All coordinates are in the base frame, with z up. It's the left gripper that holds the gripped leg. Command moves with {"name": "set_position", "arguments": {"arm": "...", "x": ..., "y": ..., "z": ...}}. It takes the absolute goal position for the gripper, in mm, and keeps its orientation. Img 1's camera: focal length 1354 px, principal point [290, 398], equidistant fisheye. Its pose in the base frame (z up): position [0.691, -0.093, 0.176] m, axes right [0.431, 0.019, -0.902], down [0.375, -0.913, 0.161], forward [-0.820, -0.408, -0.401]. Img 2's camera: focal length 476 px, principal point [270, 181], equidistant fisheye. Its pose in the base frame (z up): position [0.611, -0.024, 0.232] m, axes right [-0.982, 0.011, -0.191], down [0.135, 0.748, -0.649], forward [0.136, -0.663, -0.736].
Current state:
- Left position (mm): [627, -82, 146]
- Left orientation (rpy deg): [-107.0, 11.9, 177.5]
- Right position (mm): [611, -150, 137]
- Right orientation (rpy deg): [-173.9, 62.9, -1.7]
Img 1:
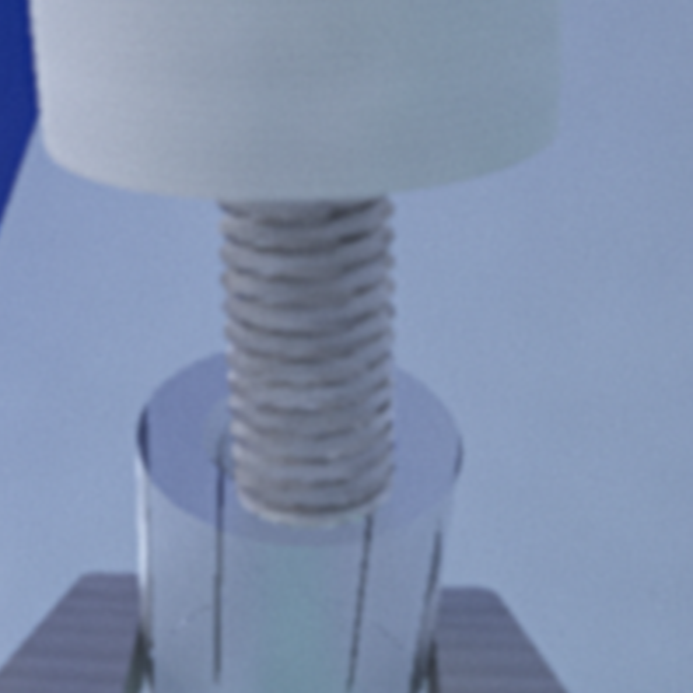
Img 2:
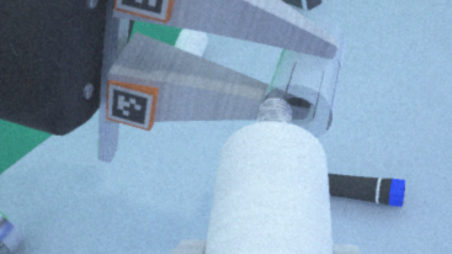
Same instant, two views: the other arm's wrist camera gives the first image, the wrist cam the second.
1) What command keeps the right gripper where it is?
{"name": "set_position", "arguments": {"arm": "right", "x": 611, "y": -150, "z": 137}}
